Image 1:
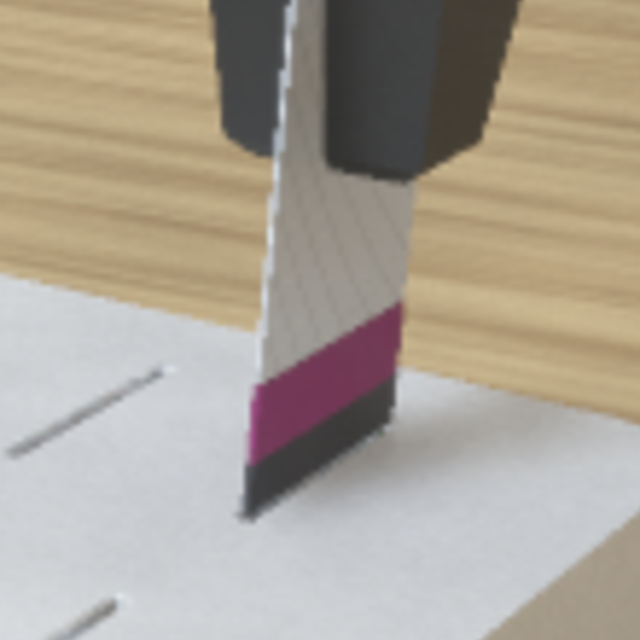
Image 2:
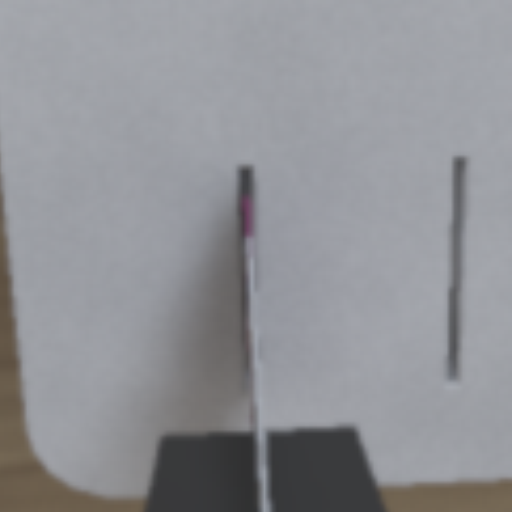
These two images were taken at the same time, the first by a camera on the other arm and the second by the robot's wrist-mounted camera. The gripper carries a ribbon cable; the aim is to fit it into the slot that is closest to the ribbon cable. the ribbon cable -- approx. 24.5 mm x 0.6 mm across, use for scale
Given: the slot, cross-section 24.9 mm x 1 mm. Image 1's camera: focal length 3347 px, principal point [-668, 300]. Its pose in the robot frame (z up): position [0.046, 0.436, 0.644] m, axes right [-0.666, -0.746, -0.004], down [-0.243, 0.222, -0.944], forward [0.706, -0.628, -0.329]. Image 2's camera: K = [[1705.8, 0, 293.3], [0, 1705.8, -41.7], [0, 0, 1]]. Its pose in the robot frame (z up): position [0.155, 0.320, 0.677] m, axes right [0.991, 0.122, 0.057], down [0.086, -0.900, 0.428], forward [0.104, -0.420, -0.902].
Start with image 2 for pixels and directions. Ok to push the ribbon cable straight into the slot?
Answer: Yes. It's lined up and straight, so slide it straight in.
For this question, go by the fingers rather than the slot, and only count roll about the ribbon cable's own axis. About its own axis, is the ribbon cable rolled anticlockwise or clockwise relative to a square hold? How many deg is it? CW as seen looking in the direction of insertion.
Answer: 0 degrees
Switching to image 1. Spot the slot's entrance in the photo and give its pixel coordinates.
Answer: [319, 468]
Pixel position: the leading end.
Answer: [319, 466]
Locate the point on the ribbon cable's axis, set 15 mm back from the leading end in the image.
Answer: [338, 275]
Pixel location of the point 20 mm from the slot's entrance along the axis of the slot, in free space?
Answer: [344, 211]
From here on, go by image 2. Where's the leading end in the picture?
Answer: [249, 285]
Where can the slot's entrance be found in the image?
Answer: [249, 284]
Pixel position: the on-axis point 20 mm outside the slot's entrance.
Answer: [257, 435]
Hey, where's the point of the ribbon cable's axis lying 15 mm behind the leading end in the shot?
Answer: [255, 395]
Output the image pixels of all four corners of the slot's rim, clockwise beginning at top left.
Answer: [239, 169], [251, 168], [257, 392], [247, 393]
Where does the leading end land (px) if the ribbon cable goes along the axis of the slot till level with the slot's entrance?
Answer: [249, 284]
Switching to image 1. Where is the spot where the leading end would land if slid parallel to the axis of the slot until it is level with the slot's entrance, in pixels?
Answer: [319, 468]
